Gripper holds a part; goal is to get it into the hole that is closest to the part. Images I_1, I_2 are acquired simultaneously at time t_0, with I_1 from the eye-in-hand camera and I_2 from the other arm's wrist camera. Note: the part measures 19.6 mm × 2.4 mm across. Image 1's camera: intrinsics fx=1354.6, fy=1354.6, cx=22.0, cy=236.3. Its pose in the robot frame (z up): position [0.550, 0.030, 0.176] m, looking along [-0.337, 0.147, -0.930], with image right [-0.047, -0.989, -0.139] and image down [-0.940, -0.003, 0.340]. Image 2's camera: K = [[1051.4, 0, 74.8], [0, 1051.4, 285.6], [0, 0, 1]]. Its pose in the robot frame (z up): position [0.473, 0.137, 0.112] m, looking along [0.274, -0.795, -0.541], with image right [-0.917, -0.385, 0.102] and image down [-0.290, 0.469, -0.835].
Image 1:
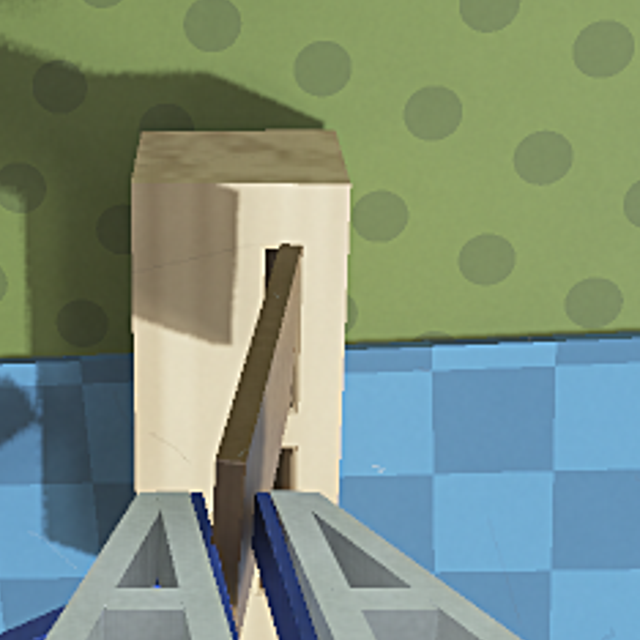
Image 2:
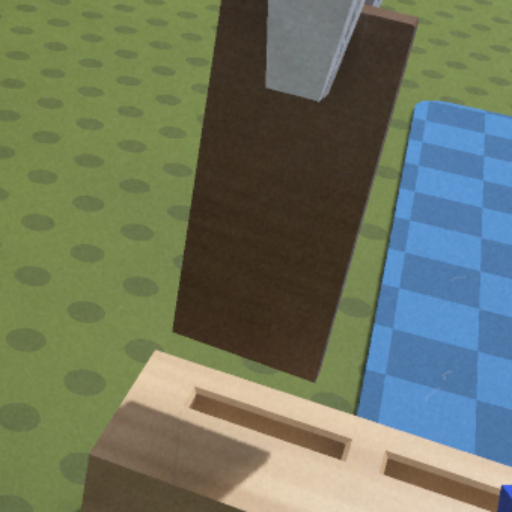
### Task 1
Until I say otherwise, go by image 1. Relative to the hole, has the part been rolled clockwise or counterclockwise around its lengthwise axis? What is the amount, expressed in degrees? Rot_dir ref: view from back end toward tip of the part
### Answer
clockwise, 2 degrees
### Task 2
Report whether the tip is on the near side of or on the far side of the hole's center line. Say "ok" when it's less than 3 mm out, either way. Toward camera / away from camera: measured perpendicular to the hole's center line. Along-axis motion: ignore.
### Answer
near side
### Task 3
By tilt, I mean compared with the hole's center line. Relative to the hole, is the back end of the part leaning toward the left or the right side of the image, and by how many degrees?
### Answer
Toward the left side, 8 degrees
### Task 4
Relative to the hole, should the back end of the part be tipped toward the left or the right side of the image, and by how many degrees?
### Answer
Toward the right side, 8 degrees
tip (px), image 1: (285, 324)
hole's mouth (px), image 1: (279, 331)
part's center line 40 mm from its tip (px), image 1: (239, 508)
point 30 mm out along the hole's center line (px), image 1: (290, 452)
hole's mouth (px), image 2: (267, 422)
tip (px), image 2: (244, 352)
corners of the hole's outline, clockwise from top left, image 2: (197, 389), (347, 440), (341, 457), (188, 405)
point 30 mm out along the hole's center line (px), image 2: (318, 229)
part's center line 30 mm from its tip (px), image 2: (285, 160)
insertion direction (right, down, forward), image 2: [-0.10, 0.83, 0.54]
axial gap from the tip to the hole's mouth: 10 mm
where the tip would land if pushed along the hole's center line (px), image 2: (231, 409)
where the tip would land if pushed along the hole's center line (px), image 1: (282, 292)
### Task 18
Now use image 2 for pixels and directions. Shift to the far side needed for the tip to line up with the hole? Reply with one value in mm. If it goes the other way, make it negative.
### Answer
-1
